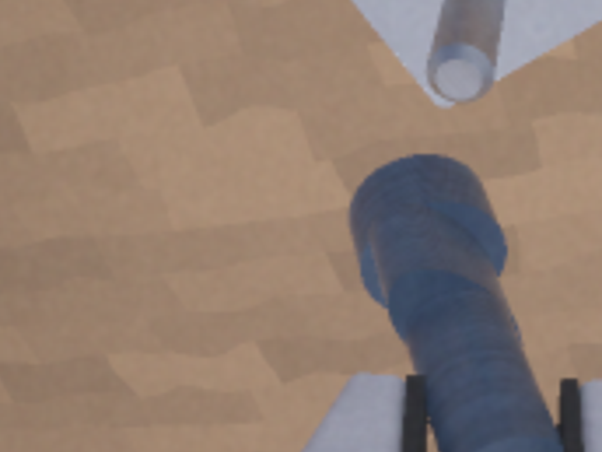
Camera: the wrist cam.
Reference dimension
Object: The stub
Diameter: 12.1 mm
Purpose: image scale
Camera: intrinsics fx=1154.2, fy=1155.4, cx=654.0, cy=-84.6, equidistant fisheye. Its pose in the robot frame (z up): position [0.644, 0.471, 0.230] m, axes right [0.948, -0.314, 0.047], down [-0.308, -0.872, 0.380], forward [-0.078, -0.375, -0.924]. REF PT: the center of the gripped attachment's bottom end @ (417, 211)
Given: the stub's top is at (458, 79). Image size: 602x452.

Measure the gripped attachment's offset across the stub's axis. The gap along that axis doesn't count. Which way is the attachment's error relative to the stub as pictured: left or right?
Left
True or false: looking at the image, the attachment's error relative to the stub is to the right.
False
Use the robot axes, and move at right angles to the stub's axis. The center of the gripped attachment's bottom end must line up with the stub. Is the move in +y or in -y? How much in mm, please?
+y, 5 mm
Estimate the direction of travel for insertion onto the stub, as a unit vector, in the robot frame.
[0.00, 0.00, -1.00]
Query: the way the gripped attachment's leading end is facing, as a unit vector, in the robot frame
[-0.29, 0.13, -0.95]
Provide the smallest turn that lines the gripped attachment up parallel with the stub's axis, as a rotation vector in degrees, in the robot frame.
[-8, -17, 0]
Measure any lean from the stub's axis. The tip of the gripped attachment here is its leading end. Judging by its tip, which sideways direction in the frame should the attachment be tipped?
Right
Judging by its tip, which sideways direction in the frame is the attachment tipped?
Left
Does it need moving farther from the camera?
No.
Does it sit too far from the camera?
Yes.
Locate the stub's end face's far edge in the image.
(454, 99)
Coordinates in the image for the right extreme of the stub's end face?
(481, 84)
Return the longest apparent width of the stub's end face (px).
47 px
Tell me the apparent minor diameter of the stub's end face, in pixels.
40 px
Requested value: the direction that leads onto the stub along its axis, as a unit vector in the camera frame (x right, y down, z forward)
[-0.05, -0.38, 0.92]
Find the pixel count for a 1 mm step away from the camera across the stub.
4.9
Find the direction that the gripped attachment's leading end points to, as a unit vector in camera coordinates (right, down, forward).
[-0.36, -0.39, 0.85]
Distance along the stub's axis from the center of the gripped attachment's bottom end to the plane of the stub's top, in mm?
29 mm
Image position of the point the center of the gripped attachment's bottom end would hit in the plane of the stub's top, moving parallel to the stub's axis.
(438, 113)
